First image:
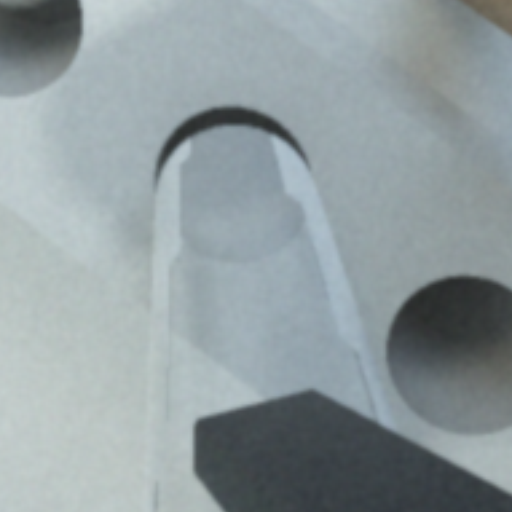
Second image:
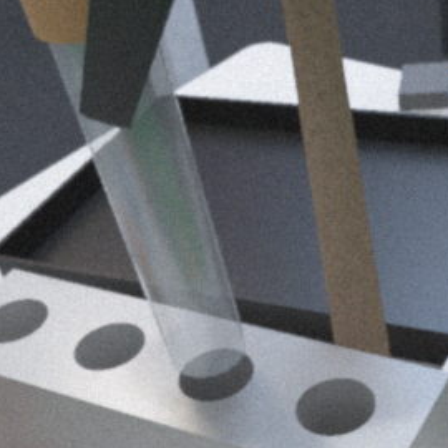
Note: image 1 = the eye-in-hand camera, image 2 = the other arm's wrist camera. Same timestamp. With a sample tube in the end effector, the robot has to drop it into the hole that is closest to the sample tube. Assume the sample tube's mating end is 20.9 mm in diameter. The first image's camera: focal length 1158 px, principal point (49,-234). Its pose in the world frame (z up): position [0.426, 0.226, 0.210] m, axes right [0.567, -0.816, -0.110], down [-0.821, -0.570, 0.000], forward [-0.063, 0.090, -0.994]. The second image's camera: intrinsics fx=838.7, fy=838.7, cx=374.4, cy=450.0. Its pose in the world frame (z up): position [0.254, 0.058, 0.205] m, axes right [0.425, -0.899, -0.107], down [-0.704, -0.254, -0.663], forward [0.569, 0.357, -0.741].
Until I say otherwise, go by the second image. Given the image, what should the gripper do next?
It's lined up and straight, so slide it straight in.
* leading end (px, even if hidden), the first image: (236,203)
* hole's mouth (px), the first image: (232,184)
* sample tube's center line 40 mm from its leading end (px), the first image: (258,359)
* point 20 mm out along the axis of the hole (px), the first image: (240,244)
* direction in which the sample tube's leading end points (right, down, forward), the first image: [0.11, 0.00, 0.99]
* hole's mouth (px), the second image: (216,374)
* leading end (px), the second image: (209,353)
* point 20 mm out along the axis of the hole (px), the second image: (197,318)
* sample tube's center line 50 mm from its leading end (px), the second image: (155,190)
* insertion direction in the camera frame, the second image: [0.11, 0.66, 0.74]
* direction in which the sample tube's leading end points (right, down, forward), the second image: [0.10, 0.66, 0.74]
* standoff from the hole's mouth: 7.5 mm
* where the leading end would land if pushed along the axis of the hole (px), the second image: (216,373)
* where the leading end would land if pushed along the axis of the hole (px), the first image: (233,182)
